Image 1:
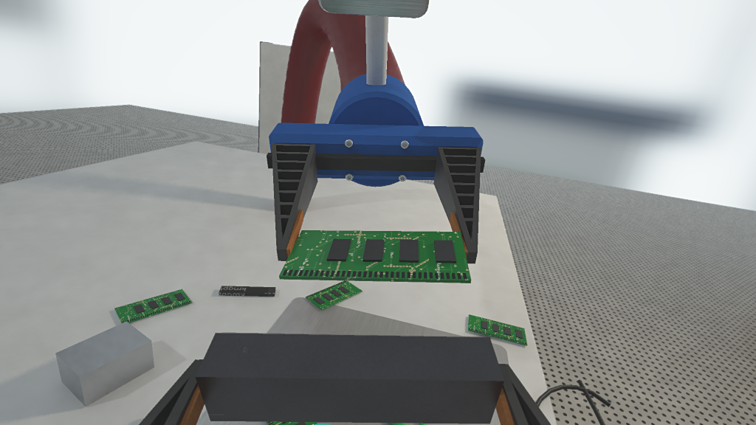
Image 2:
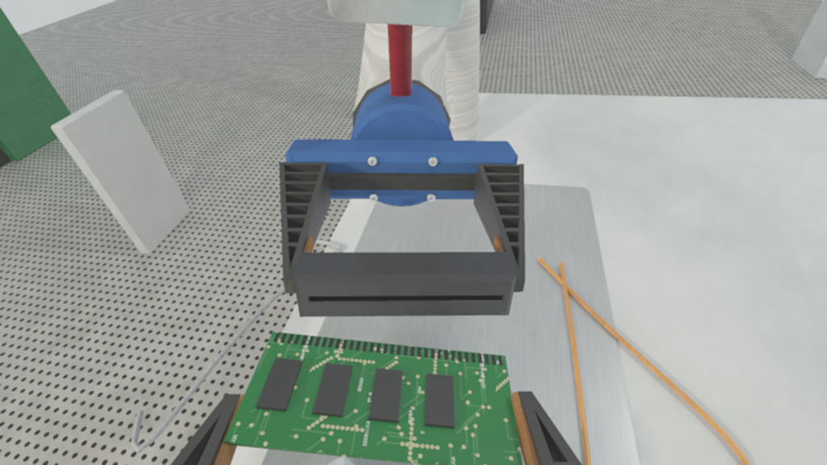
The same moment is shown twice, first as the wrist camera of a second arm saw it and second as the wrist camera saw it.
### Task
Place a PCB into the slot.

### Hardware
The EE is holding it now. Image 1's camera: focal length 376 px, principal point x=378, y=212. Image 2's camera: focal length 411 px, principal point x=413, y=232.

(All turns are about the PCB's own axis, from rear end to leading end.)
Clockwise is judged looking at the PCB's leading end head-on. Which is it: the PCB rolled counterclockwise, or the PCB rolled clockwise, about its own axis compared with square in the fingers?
counterclockwise
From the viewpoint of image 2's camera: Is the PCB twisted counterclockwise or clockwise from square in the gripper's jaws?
clockwise
